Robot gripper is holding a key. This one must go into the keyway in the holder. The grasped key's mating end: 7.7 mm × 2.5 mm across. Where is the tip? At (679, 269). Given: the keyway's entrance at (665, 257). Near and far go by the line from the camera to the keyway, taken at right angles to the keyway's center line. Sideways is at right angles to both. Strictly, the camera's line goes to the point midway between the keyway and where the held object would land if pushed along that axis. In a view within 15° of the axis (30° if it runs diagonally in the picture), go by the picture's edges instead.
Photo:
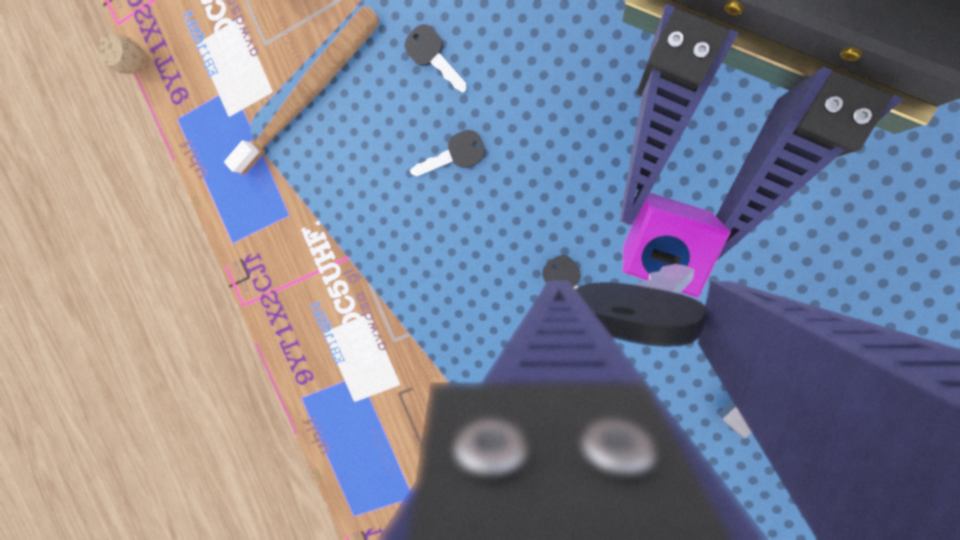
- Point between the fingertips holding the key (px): (634, 313)
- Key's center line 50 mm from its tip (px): (619, 322)
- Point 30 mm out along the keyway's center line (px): (674, 291)
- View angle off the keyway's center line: 16°
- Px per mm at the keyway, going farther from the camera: 3.3
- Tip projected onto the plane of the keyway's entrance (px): (672, 249)
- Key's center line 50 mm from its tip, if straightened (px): (712, 361)
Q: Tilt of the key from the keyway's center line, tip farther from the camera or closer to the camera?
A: Farther
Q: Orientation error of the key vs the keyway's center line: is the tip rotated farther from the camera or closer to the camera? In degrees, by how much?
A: Farther, 11°
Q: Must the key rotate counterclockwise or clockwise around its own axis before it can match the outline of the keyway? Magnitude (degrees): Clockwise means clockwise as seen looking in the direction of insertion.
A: Clockwise, 15°
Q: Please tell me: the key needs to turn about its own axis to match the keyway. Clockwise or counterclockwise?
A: Clockwise
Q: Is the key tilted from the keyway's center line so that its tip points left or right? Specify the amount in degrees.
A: Right, 14°
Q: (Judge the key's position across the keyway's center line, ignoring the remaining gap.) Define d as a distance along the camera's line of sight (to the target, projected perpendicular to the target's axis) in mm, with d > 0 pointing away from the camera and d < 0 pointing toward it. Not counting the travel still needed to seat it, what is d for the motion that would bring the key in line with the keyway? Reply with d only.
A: 1.7
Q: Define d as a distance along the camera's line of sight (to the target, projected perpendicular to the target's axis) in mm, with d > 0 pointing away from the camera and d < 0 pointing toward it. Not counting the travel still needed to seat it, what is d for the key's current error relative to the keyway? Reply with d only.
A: -1.7
